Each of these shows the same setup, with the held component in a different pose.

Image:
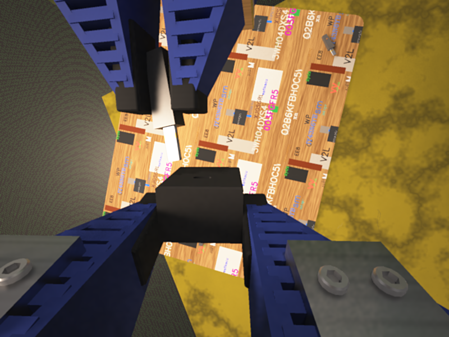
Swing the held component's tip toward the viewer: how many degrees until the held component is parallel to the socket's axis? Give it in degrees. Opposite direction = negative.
-9.8

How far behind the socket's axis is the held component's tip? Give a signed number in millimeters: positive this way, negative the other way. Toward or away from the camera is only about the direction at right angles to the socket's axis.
3.9

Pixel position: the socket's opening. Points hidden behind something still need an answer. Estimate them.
(202, 177)

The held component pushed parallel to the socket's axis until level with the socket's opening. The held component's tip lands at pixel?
(176, 175)

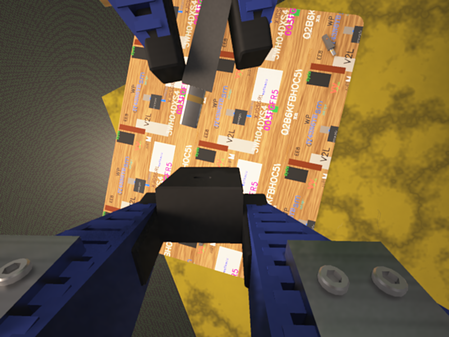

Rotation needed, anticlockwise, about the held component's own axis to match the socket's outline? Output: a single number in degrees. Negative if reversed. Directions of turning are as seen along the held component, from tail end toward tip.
-9.0

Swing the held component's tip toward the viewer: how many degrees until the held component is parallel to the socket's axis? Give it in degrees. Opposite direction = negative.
8.5

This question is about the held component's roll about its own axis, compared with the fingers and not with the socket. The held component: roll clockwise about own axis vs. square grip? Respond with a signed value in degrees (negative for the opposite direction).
-1.1

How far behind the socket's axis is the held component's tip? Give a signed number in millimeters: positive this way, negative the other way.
-0.8

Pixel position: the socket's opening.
(202, 177)

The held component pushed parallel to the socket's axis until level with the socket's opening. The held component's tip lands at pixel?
(190, 178)

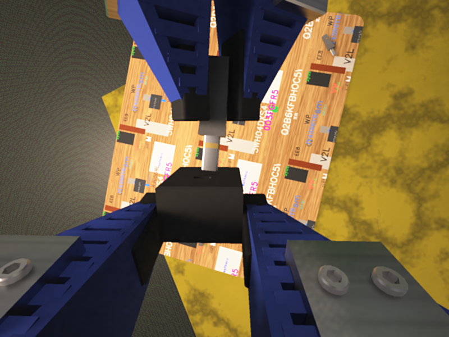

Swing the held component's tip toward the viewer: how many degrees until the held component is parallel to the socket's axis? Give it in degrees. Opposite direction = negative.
-7.6

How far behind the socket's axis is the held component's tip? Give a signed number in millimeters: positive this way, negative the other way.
-0.3

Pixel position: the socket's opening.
(202, 177)

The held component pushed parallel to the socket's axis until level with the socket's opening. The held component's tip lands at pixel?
(209, 177)

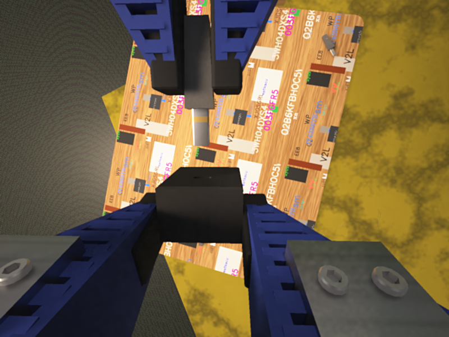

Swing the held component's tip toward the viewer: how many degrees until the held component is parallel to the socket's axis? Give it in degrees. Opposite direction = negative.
0.0

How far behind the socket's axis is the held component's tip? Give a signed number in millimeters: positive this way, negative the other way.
0.0

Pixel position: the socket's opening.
(202, 177)

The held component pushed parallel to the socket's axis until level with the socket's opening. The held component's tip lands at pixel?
(202, 177)

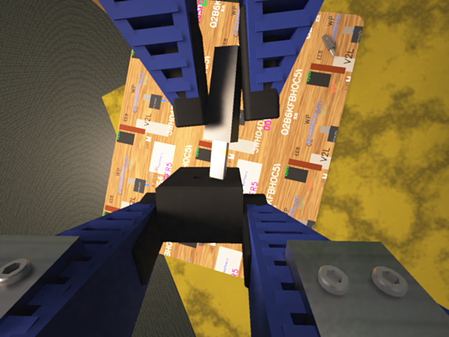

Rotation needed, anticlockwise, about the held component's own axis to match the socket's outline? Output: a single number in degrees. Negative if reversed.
24.5

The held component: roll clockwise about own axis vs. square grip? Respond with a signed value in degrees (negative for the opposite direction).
24.5

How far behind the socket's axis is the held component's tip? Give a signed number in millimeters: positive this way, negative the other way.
-6.0

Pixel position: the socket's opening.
(202, 177)

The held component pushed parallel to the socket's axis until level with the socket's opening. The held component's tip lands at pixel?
(217, 182)

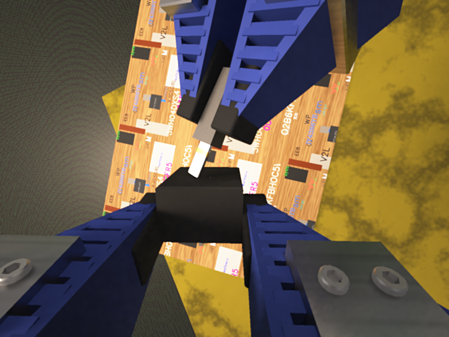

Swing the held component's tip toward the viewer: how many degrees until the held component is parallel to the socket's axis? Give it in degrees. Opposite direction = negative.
-2.5

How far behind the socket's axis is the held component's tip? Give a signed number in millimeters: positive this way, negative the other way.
0.6

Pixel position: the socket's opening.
(202, 177)

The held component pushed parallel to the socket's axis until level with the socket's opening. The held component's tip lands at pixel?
(193, 177)

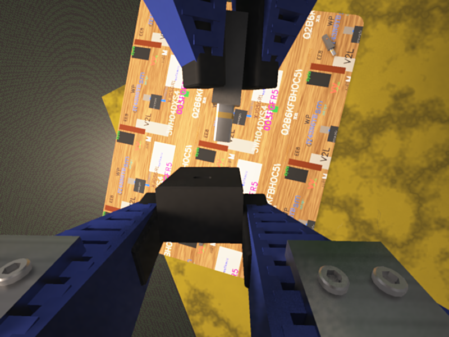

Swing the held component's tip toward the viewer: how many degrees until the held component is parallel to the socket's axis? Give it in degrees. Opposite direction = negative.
-0.2

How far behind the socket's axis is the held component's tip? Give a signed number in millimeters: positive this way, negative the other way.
-0.5

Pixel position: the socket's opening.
(202, 177)

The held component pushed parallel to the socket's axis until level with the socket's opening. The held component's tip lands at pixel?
(222, 177)

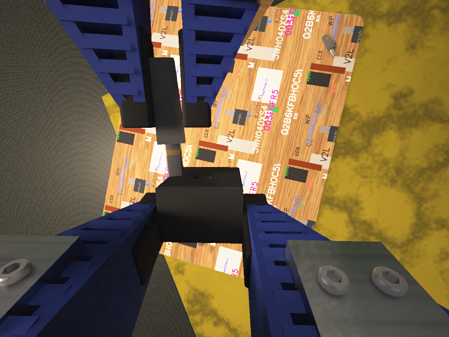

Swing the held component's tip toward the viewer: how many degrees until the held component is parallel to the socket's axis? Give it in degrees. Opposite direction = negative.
4.0

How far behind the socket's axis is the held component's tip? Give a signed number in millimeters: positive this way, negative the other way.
3.3

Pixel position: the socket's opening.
(202, 177)

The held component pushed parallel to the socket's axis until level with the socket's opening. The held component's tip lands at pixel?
(176, 176)
